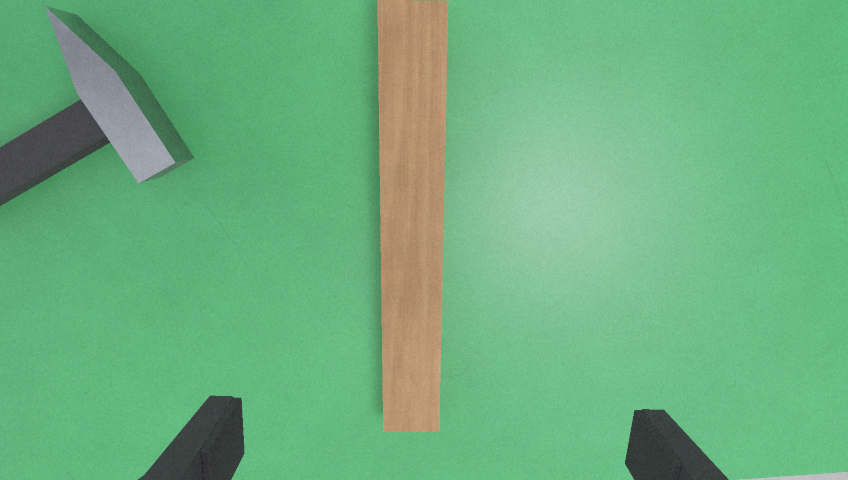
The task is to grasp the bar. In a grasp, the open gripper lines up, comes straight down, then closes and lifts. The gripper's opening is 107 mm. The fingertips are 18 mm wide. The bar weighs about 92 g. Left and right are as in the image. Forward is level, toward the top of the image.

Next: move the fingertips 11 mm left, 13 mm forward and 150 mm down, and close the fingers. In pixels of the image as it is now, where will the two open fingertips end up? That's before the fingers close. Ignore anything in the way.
[312, 238] and [502, 246]

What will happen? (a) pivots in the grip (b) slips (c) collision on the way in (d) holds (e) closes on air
e

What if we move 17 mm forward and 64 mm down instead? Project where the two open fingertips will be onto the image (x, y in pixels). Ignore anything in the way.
[294, 284] and [566, 295]

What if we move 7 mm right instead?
[267, 424] and [651, 436]

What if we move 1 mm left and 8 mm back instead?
[242, 449] and [622, 460]

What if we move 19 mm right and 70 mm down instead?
[348, 318] and [604, 327]
